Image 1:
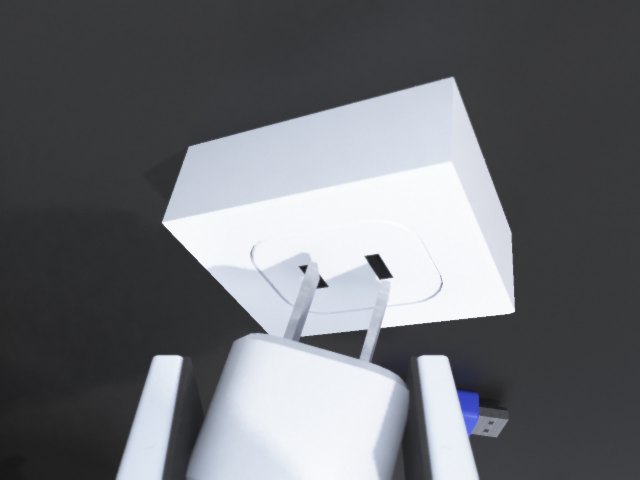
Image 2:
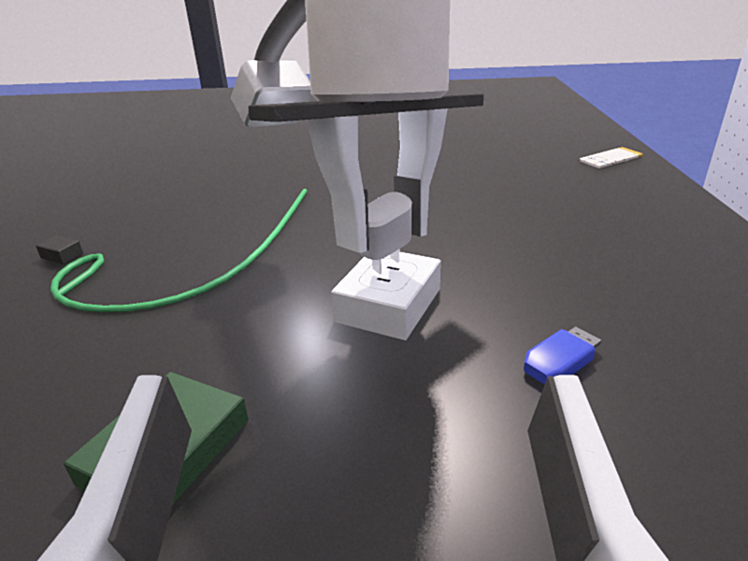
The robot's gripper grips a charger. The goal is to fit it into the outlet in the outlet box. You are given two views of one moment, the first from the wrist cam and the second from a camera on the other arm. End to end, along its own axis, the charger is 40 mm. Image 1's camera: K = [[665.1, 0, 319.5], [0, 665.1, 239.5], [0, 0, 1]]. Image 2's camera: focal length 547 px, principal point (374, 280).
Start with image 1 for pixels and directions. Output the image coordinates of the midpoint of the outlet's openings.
(345, 272)

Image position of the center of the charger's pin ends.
(350, 277)

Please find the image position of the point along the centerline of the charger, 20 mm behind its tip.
(315, 388)

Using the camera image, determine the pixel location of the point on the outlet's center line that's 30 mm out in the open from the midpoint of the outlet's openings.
(323, 434)

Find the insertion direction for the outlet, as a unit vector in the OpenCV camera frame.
[0.13, -0.79, 0.60]

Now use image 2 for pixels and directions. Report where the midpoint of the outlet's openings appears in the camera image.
(388, 273)

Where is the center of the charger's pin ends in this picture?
(386, 266)

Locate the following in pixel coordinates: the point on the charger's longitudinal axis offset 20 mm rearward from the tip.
(385, 238)

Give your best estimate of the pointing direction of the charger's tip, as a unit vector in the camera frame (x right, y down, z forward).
[0.04, 0.69, 0.72]

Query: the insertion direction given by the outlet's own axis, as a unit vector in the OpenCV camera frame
[0.03, 0.85, 0.53]

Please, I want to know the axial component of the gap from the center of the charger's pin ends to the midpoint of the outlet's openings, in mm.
3.1

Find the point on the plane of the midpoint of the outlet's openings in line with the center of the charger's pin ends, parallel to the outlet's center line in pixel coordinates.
(386, 271)

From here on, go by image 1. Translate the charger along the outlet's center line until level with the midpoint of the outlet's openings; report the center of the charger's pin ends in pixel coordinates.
(352, 262)

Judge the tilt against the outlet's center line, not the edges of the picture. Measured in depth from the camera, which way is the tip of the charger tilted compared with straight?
Toward the camera

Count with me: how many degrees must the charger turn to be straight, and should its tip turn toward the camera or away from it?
11 degrees, away from the camera.

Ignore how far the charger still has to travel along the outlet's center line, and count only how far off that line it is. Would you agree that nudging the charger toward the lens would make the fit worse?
Yes

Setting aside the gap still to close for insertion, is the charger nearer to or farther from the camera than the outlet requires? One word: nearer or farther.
nearer

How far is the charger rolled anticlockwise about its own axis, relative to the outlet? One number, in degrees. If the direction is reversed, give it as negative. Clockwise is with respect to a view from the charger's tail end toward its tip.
-25

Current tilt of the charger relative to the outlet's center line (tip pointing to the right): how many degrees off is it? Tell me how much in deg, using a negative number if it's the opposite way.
+9

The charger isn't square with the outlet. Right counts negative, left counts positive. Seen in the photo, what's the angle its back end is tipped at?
9°

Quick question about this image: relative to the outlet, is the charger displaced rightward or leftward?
It's displaced rightward.
